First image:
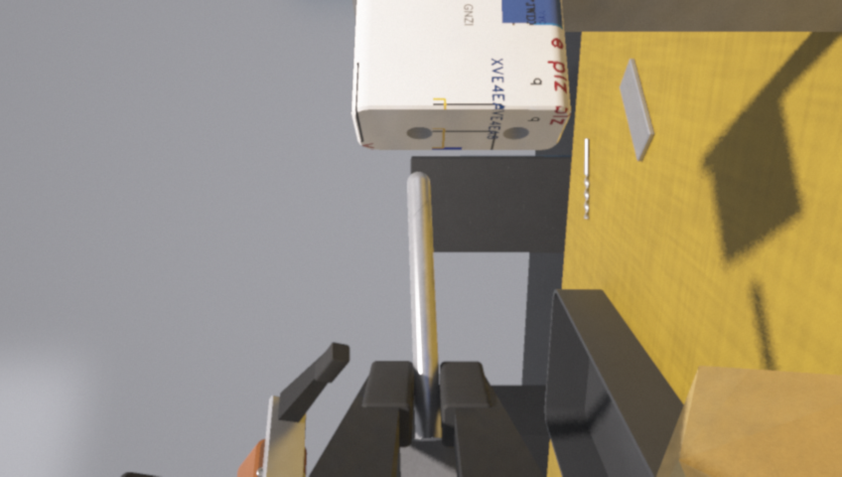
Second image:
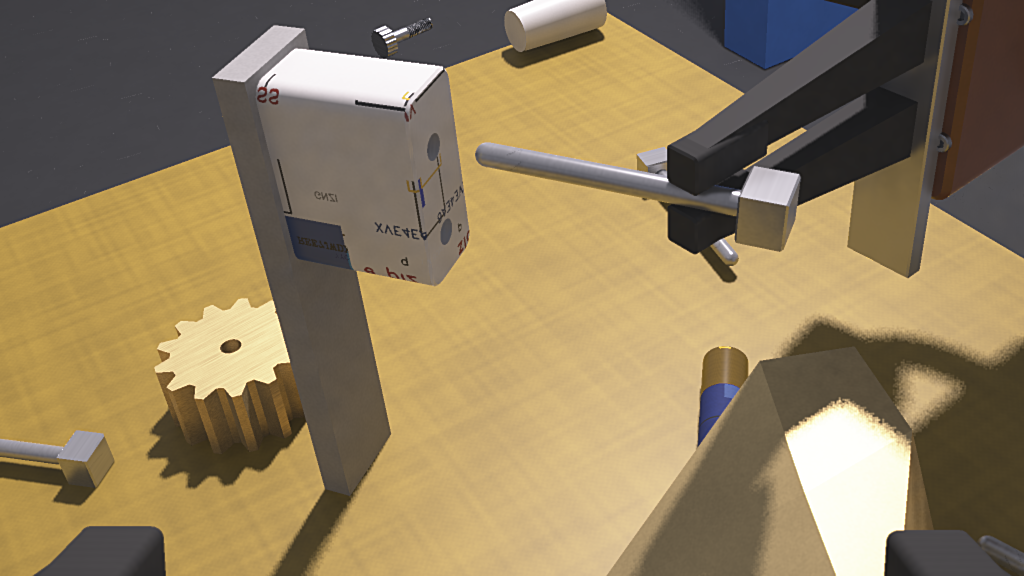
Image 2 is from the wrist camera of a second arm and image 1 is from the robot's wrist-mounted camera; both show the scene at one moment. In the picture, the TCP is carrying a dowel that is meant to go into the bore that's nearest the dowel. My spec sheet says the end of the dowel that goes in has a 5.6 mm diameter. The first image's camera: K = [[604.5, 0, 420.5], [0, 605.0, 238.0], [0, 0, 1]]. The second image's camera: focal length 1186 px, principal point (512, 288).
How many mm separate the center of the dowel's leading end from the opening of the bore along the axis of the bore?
11 mm

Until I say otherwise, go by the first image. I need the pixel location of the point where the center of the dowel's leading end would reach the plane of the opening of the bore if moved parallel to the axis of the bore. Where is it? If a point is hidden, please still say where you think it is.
(418, 133)

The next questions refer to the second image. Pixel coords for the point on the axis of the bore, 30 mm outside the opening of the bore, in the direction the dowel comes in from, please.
(554, 165)

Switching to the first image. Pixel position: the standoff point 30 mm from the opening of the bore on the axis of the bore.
(418, 247)

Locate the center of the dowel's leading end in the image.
(418, 173)

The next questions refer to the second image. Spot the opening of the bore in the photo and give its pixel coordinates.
(433, 147)

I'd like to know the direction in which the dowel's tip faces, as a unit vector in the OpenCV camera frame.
[-0.92, -0.21, 0.33]

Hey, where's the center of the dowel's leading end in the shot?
(476, 152)

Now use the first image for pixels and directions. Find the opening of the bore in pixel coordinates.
(419, 133)

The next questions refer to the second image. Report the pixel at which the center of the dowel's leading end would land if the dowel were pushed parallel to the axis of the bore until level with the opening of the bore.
(433, 146)

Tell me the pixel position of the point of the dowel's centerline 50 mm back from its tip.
(689, 193)

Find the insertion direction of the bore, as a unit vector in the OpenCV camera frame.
[-0.92, -0.18, 0.35]

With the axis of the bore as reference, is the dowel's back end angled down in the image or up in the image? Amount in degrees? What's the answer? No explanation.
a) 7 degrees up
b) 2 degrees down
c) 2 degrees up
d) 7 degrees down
b

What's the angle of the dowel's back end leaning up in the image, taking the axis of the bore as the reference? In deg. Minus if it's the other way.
-2

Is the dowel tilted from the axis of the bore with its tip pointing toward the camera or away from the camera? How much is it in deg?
Toward, 1 degree

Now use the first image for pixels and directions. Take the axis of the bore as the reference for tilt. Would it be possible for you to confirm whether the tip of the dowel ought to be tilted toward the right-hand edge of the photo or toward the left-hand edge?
It ought to be tilted toward the right-hand edge.
